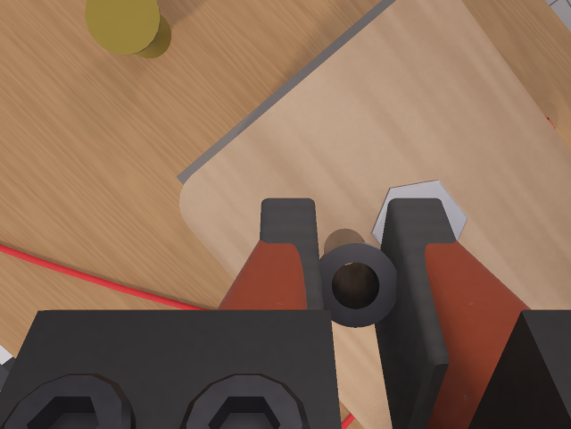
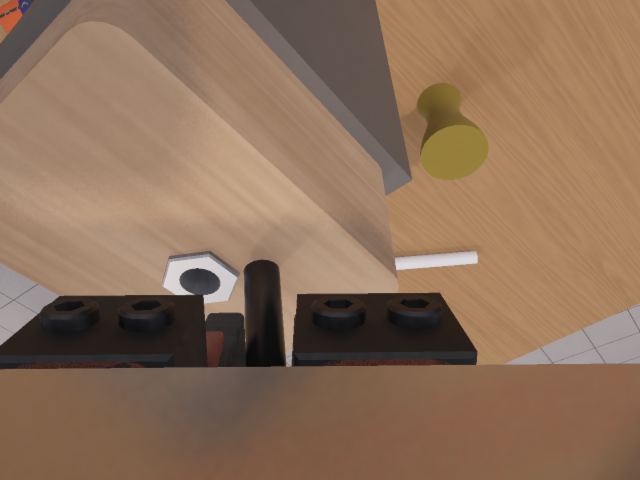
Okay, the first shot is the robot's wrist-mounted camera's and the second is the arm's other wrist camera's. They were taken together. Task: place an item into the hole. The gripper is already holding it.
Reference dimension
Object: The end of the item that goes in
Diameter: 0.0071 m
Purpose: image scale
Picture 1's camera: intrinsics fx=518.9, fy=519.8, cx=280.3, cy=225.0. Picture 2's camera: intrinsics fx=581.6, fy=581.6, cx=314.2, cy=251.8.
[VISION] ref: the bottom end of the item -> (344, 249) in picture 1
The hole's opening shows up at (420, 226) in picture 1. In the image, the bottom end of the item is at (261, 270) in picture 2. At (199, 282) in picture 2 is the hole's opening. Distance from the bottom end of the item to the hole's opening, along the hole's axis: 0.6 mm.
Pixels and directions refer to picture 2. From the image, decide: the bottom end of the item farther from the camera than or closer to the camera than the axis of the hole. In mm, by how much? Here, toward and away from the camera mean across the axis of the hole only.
closer, 6.1 mm

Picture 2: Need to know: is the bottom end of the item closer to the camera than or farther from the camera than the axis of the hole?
closer

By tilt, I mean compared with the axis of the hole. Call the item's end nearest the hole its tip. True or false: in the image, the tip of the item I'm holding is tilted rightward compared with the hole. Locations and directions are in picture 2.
False

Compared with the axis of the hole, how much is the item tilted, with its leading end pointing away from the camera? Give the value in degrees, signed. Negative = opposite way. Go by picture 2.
-4

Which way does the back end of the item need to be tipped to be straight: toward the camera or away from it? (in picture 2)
The back end needs to be tipped toward the camera.

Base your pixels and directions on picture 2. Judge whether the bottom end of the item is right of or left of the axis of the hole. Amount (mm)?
right, 11.9 mm

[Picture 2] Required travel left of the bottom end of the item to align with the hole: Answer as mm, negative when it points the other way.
11.9
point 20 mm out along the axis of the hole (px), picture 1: (461, 254)
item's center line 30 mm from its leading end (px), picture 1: (355, 285)
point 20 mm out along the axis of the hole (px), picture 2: (185, 366)
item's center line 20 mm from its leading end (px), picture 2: (266, 361)
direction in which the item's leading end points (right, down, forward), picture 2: [-0.10, -0.77, 0.63]
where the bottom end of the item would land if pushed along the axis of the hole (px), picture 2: (261, 268)
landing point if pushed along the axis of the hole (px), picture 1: (344, 248)

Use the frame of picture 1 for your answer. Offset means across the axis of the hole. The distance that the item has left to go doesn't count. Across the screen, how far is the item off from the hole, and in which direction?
12.8 mm to the left

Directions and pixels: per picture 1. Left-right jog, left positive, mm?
-12.8 mm

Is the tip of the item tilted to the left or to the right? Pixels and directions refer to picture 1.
The tip is tilted to the right.

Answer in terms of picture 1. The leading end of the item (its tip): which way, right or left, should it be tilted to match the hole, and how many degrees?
Left, 5°
